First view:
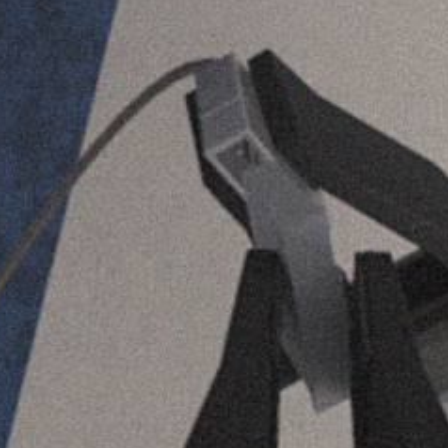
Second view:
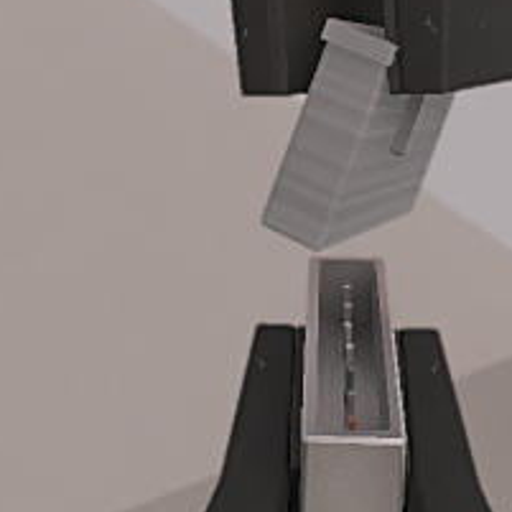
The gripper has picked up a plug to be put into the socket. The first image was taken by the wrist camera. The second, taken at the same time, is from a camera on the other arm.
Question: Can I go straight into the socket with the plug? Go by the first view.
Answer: No. Tilt the plug's back end 14 degrees left and 16 degrees away from the camera, pivoting on its leading end. Roll it 23 degrees counterclockwise, as seen from its back end. Move the plug 1.6 mm right and 1.4 mm away from the camera. Then slide it straight in.
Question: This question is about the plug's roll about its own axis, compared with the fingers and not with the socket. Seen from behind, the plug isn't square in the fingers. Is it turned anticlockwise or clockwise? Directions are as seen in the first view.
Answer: anticlockwise
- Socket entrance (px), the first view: (272, 196)
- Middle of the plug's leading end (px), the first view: (274, 245)
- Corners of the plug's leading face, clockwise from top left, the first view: (239, 171), (275, 158), (305, 314), (272, 329)
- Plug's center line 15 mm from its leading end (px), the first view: (307, 294)
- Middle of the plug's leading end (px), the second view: (344, 217)
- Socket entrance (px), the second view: (350, 332)
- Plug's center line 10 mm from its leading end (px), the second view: (376, 130)
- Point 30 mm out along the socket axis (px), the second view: (360, 63)
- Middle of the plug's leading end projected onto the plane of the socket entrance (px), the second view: (340, 322)
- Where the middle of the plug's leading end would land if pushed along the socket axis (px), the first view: (263, 193)
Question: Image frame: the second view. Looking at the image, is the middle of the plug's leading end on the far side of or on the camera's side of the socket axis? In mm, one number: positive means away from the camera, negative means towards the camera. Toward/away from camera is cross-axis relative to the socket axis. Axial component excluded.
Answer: 1.9
